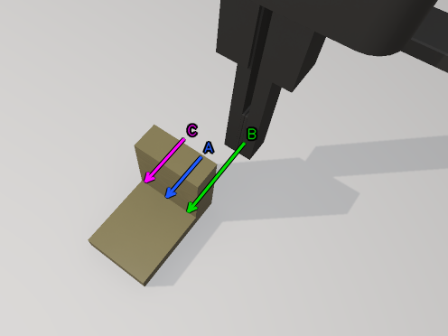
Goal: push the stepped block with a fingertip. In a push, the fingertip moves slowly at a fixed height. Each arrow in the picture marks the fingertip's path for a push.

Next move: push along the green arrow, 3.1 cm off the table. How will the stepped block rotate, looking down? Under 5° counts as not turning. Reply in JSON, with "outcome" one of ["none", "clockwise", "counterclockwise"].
{"outcome": "clockwise"}

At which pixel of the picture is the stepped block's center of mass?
[164, 196]

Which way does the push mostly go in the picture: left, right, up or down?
down

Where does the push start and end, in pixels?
From [243, 143] to [188, 211]
